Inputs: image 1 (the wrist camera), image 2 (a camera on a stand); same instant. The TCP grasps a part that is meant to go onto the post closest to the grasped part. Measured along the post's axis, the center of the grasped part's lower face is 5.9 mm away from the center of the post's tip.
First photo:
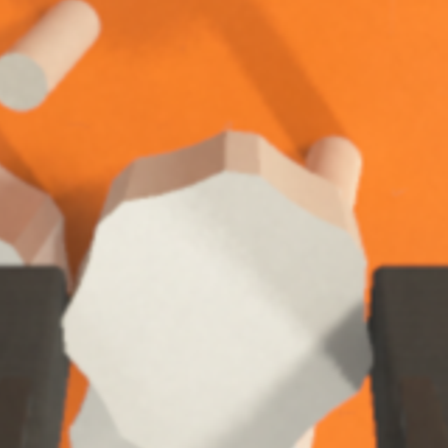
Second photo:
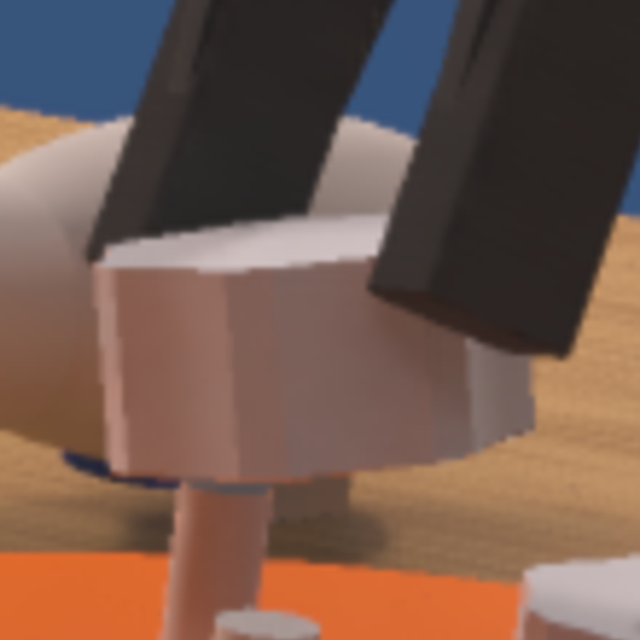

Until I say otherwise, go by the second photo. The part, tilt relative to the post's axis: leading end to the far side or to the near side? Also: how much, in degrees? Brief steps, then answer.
If it were straight, the part would be seen about 77° from end-on
It's seen about 81° from end-on
Its back end leans 81 - 77 = 4° to the far side, so its leading end points to the near side
So: Near side, 4°
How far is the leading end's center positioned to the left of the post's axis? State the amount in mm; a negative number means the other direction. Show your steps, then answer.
Leading end at (320, 445), post at (226, 483)
Gap along the axis ≈ 5.9 mm
Pushed straight on, it lands at (311, 517)
Its miss has a component of 88.5 px right
Scale that way ≈ 12.39 px/mm
Offset = 88.5 / 12.39 = 7.1 mm
So: -7.1
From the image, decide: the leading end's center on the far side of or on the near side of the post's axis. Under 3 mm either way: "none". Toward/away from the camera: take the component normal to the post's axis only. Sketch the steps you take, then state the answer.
The second photo: leading end at (320, 445), post at (226, 483)
The first photo: leading end at (223, 266), post at (316, 238)
Let g be the gap along the axis, d the offset away from the second photo's camera, and s the offset to the right in the second photo
s ≈ 7.1 mm
In the second photo it looks 3.8 mm out along the axis: 0.97 g + 0.23 d = 3.8
In the first photo it looks -10.3 mm across the axis (right is positive): 0.93 d - 0.37 s = -10.3
Solving: g = 5.9 mm, d = -8.3 mm
So: Near side
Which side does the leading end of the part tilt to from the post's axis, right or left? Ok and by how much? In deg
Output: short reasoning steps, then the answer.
Leading end at (320, 445)
10 mm back along its center line: (311, 321)
If it were straight, that would be at (336, 323)
The difference has a component of 24.6 px left
At about 12.55 px/mm, that's 24.6 / 12.55 = 2.0 mm
Its back end leans asin(2.0 / 10) = 12° that way, so its leading end points right
So: Right, 12°
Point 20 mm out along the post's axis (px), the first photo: (296, 324)
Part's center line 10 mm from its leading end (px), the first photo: (221, 299)
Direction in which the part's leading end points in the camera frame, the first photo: [0.00, -0.17, 0.99]
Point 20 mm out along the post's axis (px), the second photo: (256, 243)
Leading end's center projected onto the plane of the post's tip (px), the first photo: (231, 243)
